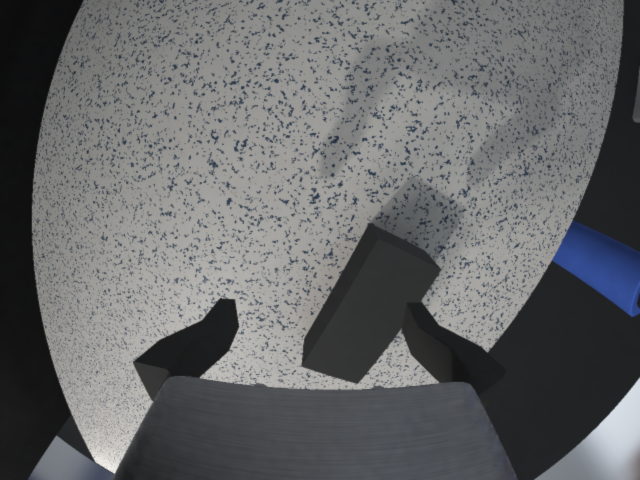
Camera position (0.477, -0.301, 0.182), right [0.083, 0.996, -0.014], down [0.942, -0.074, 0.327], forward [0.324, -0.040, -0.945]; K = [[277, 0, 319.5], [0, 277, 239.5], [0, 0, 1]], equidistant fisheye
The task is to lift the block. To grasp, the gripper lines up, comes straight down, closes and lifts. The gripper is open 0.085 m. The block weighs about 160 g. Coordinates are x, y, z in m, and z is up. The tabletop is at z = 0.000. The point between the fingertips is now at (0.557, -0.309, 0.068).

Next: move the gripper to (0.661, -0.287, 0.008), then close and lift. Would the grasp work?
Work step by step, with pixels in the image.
Open fingertips: (308, 371) and (403, 369)
Their height above the table: 0.008 m
Way in: clear.
Between the pads: nothing. They close 0.003 m to the side of it.
Answer: No.
